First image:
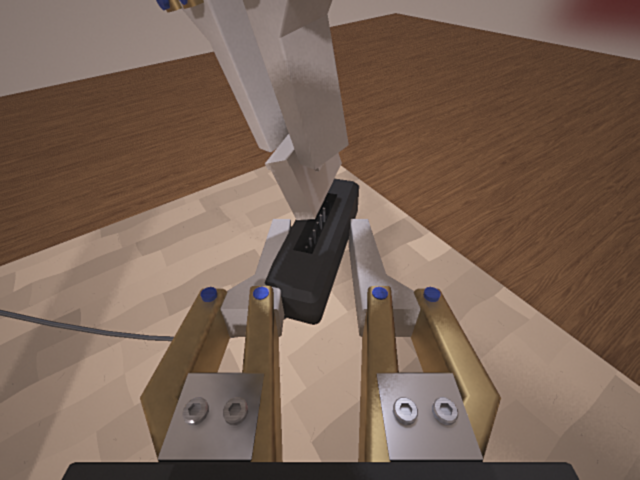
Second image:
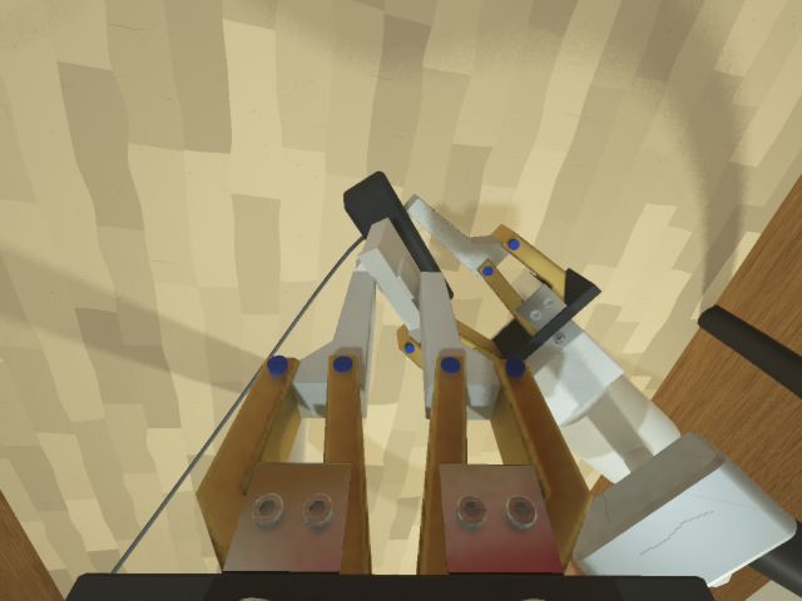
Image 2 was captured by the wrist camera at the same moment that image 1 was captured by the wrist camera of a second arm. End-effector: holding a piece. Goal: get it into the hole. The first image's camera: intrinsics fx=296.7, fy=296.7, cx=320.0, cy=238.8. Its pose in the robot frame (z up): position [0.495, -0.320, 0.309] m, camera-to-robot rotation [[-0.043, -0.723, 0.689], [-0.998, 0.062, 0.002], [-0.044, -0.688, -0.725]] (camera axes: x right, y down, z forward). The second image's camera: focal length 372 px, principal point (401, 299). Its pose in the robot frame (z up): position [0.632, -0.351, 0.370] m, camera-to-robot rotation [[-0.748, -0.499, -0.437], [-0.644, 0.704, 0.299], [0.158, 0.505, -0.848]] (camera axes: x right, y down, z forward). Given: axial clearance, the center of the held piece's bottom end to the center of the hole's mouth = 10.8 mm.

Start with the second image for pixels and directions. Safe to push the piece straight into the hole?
No. Swing the piece's tail end 17.9 deg to the right and 2.8 deg nearer to the camera, pivoting on its leading end. Shift the piece 4.3 mm further from the camera. Then guide it straight in.

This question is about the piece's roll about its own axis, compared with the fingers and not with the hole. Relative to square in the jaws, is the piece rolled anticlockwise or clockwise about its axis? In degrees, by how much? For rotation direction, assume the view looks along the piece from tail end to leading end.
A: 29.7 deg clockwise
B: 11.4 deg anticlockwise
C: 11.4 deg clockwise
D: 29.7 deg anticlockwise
D
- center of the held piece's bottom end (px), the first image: (321, 189)
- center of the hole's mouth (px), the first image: (317, 219)
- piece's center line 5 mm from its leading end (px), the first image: (316, 177)
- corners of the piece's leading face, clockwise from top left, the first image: (326, 166), (342, 163), (315, 219), (296, 220)
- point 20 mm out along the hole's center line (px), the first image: (314, 174)
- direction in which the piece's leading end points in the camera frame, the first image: [0.34, 0.71, 0.61]
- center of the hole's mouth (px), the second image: (401, 254)
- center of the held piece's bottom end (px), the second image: (402, 256)
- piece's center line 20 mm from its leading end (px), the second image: (395, 289)
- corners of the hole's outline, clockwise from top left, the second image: (372, 226), (388, 216), (427, 280), (413, 288)
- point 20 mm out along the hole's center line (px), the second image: (410, 277)
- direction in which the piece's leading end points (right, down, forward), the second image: [0.12, -0.63, 0.77]
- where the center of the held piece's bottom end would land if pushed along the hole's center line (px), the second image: (397, 245)
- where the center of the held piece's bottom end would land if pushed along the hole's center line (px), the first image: (322, 212)

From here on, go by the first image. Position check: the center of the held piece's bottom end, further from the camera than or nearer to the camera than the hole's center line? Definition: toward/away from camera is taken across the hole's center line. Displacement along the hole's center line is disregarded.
further

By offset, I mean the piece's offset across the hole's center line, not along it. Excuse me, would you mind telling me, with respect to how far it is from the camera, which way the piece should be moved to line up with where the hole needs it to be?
Nearer the camera

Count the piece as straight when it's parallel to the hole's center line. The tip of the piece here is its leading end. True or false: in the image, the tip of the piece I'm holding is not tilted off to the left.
True
